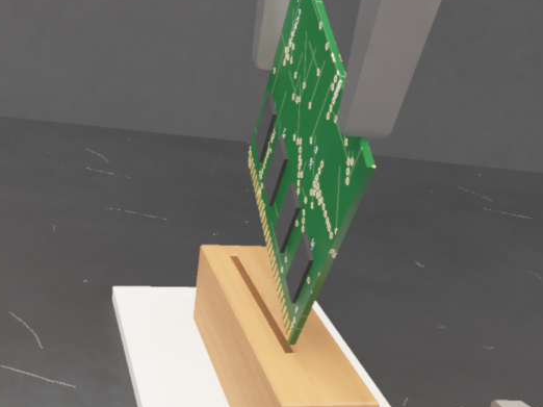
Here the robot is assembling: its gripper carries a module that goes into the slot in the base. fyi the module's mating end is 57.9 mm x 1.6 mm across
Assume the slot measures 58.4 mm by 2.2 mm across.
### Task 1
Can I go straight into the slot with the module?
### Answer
Not yet. Tilt the module's tail end 7 degrees left and 28 degrees away from the camera, pivoting on its lower end. Move the module 0.05 cm left and 0.68 cm away from the camera. Then push it straight in.

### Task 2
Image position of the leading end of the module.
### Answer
(269,245)

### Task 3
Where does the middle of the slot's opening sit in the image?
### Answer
(259,297)

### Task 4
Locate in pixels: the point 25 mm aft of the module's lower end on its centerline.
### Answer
(295,170)

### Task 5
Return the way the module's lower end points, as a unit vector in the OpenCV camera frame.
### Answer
[-0.15, 0.51, 0.85]

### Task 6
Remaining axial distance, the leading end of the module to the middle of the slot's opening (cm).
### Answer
1.70 cm

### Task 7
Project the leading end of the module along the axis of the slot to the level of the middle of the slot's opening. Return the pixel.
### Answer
(259,308)

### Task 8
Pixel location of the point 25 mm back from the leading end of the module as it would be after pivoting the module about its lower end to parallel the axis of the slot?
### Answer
(285,141)

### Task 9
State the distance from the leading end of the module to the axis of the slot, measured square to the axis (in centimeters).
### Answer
0.68
